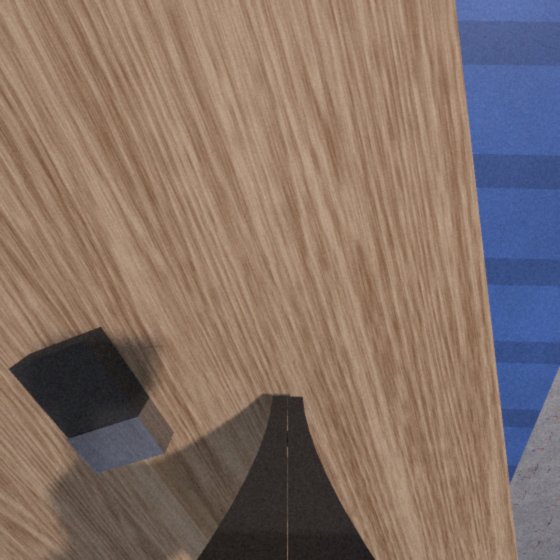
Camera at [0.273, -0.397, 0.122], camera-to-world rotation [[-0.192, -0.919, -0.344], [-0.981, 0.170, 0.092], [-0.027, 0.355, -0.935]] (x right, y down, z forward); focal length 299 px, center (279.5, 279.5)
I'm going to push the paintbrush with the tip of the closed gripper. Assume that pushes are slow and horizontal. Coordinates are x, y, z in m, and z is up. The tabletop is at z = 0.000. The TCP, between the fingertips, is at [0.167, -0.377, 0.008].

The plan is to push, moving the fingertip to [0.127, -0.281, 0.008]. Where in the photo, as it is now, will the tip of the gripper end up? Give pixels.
[131, 482]

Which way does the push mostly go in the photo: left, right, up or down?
left

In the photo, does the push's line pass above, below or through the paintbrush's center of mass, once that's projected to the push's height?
Below it

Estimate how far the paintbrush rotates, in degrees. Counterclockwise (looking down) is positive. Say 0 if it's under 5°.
-23
